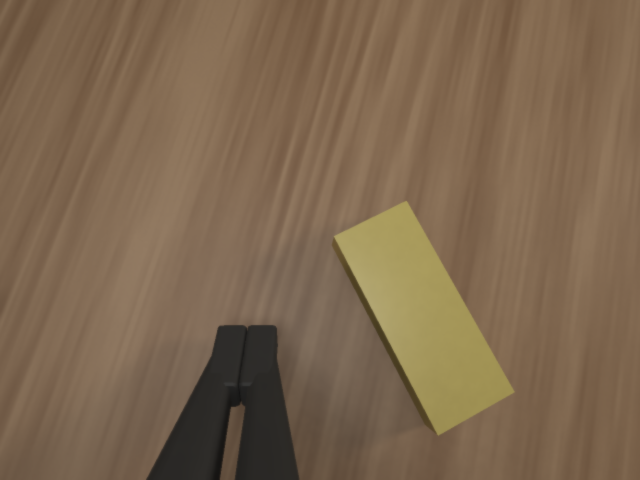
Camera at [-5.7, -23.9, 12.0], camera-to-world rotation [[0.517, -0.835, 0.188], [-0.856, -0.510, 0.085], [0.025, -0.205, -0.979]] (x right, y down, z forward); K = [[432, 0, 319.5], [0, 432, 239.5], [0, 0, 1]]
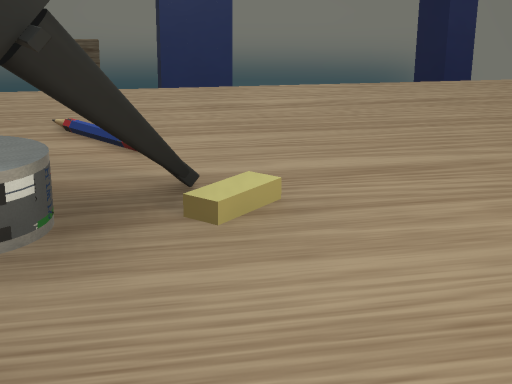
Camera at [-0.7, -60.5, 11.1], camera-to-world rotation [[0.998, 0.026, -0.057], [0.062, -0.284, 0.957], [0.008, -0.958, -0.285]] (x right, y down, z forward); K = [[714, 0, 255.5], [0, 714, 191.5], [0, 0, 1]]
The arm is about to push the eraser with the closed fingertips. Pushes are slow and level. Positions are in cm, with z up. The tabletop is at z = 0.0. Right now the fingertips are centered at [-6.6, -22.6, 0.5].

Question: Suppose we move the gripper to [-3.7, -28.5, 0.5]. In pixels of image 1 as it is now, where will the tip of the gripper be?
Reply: [501, 358]

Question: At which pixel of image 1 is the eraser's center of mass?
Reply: [415, 312]

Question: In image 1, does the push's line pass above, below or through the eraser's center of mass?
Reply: Below it

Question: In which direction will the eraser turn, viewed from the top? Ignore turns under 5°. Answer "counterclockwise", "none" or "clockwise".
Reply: counterclockwise

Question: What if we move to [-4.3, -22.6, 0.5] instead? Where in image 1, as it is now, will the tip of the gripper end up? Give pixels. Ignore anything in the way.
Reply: [295, 260]

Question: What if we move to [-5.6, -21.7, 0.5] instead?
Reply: [240, 285]
